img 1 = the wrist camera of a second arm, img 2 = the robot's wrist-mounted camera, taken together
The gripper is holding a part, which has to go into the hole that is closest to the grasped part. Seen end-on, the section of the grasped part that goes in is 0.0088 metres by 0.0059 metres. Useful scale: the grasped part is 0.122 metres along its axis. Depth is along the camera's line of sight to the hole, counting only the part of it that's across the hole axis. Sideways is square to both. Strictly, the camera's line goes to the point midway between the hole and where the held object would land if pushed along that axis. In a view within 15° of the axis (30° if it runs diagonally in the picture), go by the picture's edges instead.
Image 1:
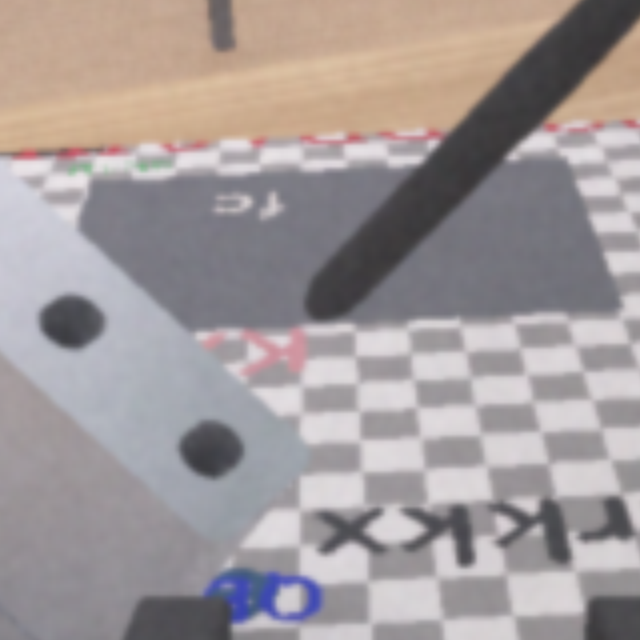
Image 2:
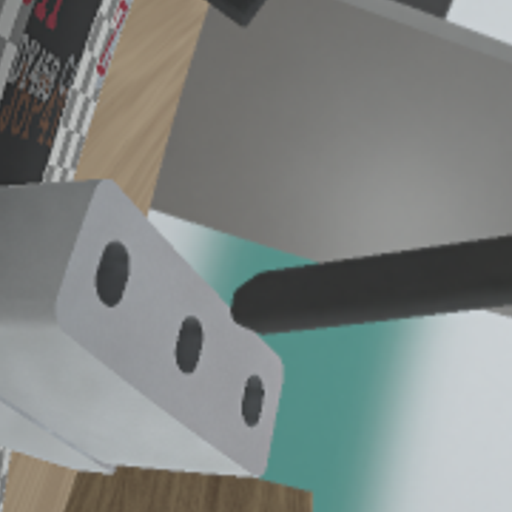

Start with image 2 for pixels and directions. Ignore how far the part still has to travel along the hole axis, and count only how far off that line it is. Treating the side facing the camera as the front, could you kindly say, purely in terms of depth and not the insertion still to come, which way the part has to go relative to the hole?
Toward the back

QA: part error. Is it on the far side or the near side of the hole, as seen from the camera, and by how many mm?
Near side, 2.1 mm

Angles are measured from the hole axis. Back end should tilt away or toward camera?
away

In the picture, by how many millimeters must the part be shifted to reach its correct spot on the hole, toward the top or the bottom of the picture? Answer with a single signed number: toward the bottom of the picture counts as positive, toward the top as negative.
-4.7 mm

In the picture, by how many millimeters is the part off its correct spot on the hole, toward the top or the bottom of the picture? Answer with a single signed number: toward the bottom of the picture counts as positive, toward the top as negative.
+4.7 mm

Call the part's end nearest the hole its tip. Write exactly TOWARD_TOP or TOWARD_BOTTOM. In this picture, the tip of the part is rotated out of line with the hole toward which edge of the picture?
TOWARD_BOTTOM

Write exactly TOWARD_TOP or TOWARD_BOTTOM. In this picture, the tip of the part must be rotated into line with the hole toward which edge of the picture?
TOWARD_TOP
